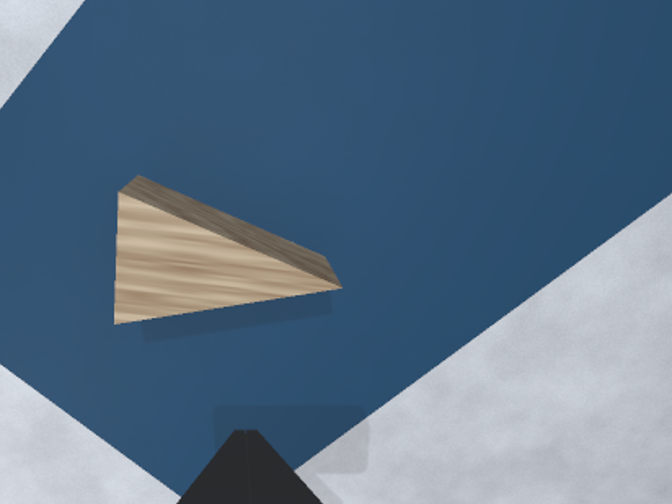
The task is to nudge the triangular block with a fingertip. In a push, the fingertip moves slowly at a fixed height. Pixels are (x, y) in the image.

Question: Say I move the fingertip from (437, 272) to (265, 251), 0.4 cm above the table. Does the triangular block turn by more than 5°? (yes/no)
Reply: no
